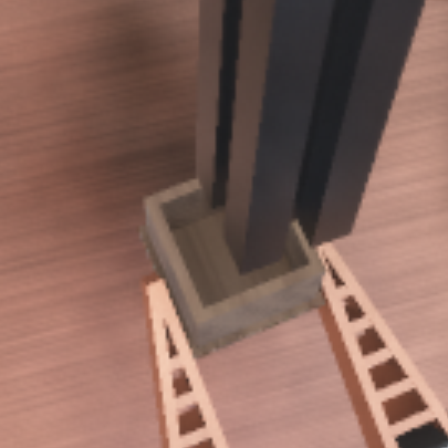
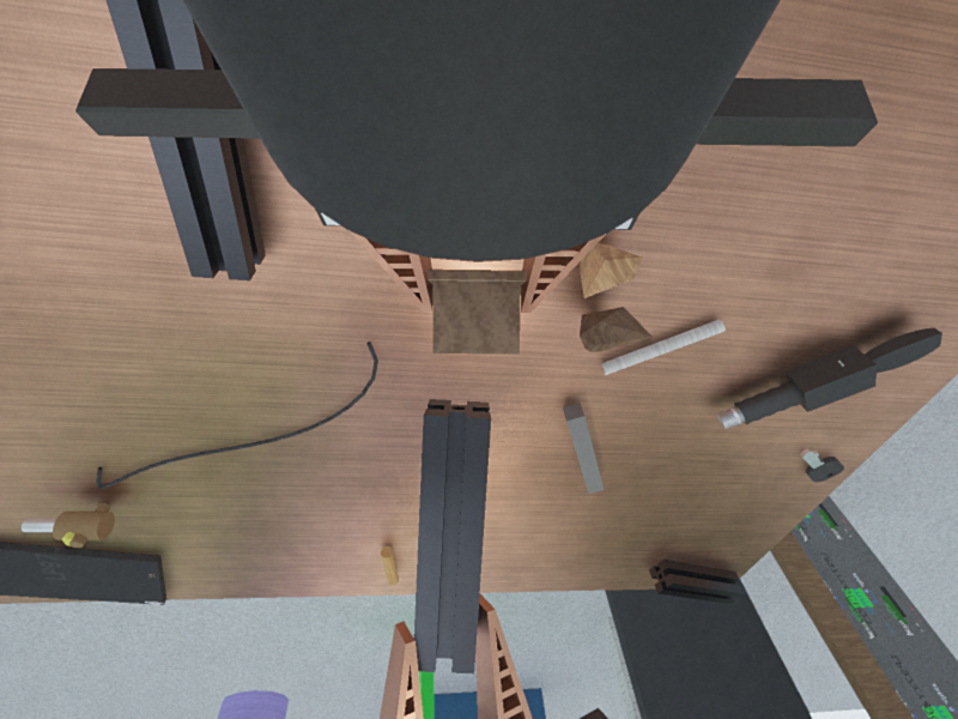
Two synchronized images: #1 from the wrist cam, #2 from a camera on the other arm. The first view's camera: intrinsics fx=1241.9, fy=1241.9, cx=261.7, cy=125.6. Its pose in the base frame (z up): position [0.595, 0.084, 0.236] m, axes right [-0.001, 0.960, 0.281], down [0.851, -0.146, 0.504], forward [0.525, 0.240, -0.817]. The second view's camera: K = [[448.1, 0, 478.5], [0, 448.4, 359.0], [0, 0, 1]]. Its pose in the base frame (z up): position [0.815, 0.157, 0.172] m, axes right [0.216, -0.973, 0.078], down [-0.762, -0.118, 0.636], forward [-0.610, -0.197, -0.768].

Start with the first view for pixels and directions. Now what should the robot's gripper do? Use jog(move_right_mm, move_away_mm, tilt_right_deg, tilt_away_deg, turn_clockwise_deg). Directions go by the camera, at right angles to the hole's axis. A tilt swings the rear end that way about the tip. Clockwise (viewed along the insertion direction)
jog(-5.7, -1.1, 1, -6, -1)

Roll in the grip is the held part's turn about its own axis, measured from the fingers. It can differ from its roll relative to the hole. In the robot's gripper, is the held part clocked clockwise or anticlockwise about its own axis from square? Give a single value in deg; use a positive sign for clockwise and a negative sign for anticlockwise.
-26

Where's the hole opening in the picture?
[234, 234]

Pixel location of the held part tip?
[272, 203]

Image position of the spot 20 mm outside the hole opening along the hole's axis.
[238, 199]

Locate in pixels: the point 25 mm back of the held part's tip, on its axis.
[283, 135]

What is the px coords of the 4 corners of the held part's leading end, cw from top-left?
[195, 172], [302, 134], [351, 233], [240, 275]

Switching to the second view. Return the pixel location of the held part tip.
[458, 408]

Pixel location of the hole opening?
[476, 352]

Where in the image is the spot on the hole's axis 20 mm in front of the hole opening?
[475, 414]

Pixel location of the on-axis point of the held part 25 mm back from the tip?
[454, 483]

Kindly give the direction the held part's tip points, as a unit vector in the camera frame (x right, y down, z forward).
[0.06, -0.99, -0.15]

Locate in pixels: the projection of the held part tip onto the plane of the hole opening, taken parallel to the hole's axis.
[458, 352]

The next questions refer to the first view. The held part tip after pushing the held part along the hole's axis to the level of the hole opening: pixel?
[266, 233]

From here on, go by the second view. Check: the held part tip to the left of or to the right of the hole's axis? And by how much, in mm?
5.5 mm left

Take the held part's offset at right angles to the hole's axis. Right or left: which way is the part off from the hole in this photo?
It's off to the left.
